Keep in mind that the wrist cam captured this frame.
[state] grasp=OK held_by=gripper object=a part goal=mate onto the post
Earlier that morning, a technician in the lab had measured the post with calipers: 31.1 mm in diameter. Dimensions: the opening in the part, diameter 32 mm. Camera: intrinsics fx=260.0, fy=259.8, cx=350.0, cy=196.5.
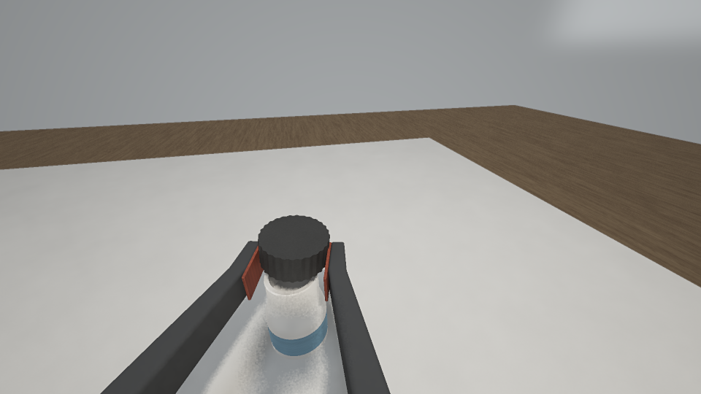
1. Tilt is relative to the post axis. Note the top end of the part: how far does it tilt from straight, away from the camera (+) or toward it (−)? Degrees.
-3°
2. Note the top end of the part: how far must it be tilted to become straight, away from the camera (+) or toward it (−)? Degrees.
3°
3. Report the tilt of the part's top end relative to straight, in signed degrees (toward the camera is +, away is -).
+3°
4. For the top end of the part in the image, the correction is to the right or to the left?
left
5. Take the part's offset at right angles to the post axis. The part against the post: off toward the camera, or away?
toward the camera
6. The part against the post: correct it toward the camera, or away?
away
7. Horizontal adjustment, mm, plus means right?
-3.5 mm
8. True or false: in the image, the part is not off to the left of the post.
True
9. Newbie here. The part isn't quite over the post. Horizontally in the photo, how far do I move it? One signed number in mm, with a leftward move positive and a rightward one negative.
+3.5 mm
